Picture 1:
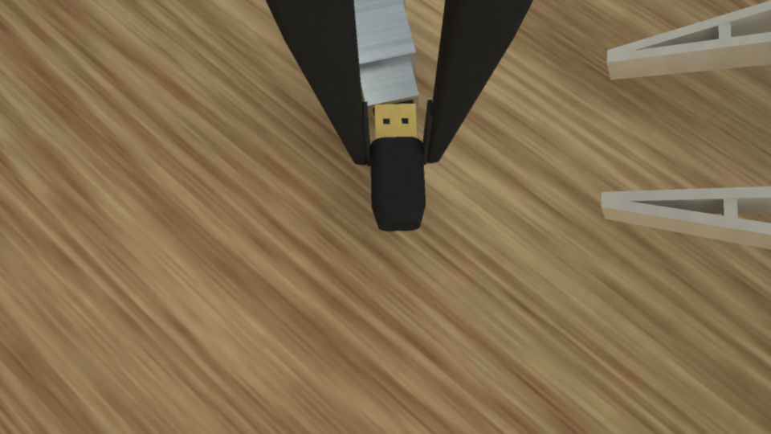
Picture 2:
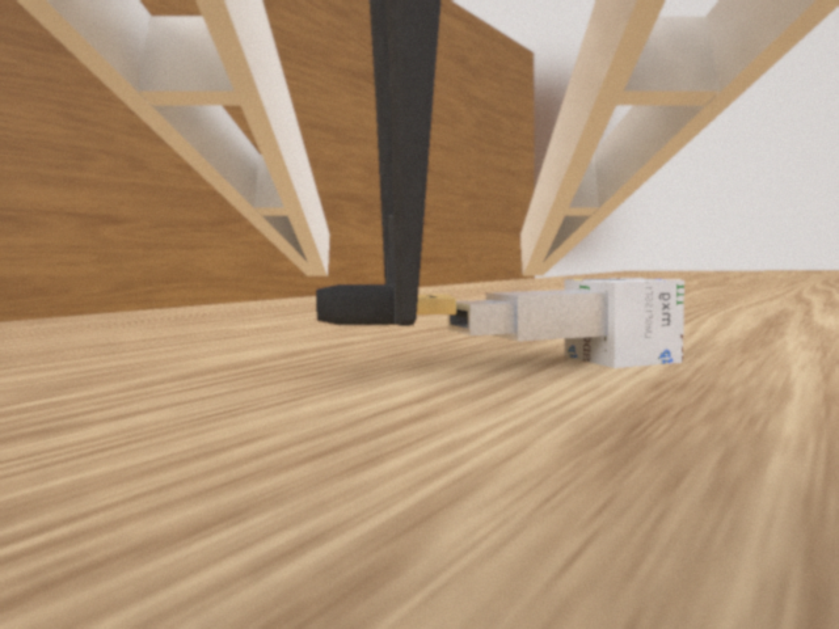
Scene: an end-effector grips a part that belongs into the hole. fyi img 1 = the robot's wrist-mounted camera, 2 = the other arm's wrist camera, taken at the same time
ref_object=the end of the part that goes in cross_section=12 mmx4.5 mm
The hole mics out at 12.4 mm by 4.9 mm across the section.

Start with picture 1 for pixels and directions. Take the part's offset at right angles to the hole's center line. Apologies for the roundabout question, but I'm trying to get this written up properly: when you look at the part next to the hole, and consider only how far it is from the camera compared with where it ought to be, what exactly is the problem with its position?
It's too close to the camera

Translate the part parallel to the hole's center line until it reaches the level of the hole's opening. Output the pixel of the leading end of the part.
(393, 100)

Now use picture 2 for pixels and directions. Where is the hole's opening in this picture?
(458, 318)

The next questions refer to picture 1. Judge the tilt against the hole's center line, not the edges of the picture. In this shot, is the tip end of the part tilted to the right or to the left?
It's tilted to the right.

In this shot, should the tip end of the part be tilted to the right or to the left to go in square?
It should be tilted to the left.

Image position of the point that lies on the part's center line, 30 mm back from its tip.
(398, 203)

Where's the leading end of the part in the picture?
(395, 107)

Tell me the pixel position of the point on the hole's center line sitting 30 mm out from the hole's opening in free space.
(415, 199)

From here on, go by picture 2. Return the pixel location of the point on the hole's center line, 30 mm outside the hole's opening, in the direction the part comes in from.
(353, 323)

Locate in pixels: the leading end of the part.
(451, 303)

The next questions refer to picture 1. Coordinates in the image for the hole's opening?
(393, 107)

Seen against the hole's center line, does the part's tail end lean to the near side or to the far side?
Near side

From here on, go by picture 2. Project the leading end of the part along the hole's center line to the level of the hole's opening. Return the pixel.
(459, 303)

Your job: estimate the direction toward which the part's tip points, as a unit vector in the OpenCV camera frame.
[0.98, -0.01, 0.18]

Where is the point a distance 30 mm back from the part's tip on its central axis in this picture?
(341, 304)
